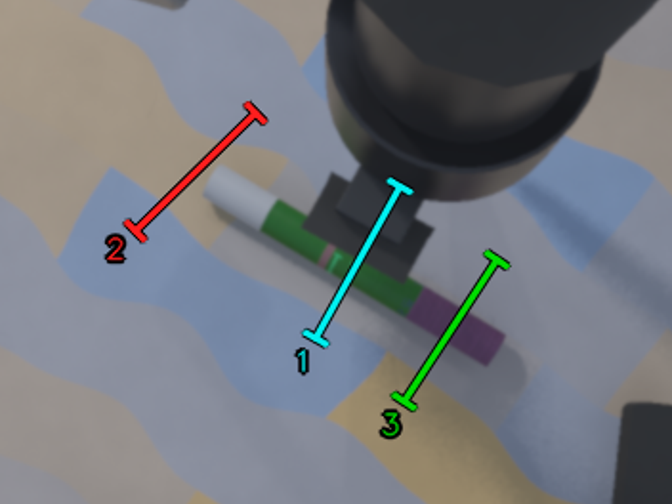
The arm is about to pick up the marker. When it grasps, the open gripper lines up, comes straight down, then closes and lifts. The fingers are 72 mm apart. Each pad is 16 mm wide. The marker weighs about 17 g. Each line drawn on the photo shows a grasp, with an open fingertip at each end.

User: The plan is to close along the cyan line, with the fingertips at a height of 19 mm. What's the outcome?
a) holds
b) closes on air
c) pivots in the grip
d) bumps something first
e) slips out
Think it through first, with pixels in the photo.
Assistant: Open fingertips: [315, 338] and [400, 186]
Way in: clear.
Between the pads: nothing. They close 3 mm short of it.
Answer: b
